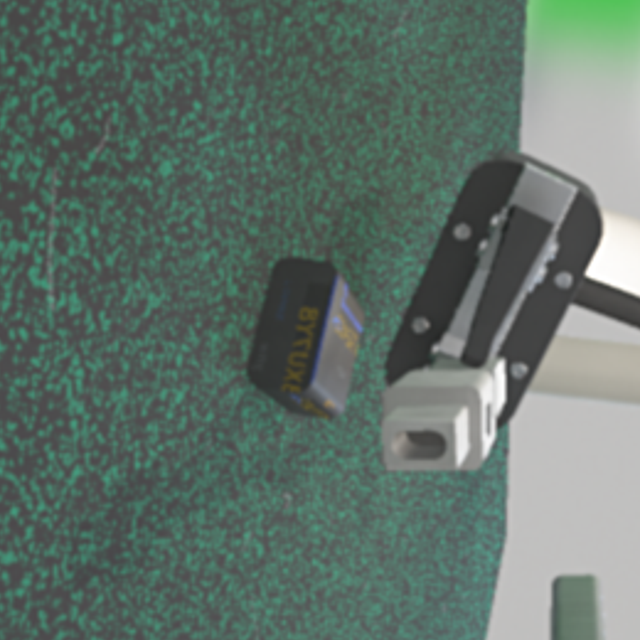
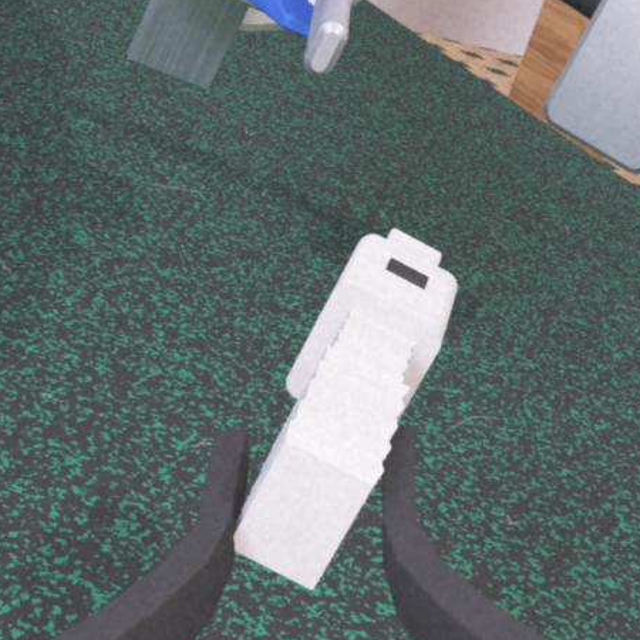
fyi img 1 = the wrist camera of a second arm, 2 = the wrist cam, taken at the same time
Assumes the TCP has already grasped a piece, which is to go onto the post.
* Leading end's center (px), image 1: (419, 445)
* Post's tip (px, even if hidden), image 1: (576, 581)
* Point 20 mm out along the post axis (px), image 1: (575, 524)
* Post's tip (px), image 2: (325, 52)
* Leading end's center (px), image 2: (399, 274)
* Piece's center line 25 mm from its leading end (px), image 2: (371, 341)
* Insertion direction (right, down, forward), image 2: [-0.05, -0.42, 0.90]
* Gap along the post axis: 3.0 mm
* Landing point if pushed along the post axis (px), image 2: (399, 265)
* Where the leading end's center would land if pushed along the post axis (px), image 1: (416, 452)
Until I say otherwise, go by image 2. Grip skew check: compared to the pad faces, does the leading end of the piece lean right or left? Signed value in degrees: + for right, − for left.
9
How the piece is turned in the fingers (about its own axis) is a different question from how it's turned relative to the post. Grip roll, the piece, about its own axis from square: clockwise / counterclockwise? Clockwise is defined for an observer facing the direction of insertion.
Clockwise
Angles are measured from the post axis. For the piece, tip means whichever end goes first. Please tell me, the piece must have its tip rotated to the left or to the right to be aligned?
To the left.
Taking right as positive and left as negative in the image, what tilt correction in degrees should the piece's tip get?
-9°
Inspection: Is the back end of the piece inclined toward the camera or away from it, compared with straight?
The back end is inclined 5° toward the camera.
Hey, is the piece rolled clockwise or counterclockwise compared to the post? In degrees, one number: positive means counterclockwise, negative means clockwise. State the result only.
1
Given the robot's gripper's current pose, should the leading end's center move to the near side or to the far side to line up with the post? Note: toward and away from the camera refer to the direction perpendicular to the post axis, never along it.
Near side
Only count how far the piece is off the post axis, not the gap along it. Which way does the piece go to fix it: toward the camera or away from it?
Toward the camera, 32.7 mm.
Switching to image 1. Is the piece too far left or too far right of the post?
left
